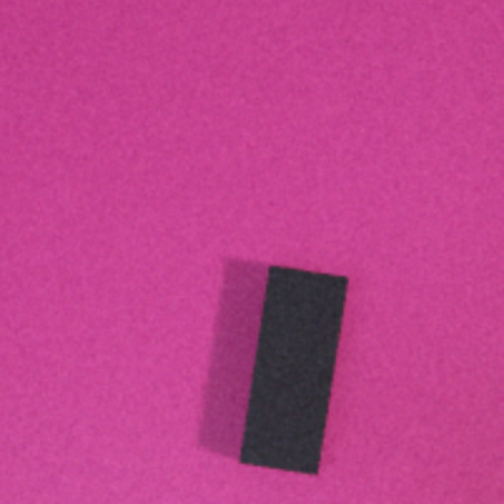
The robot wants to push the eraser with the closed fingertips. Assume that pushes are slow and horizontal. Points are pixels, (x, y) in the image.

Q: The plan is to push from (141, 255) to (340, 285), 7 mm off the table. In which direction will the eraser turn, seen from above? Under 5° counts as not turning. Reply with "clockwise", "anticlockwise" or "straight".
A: clockwise
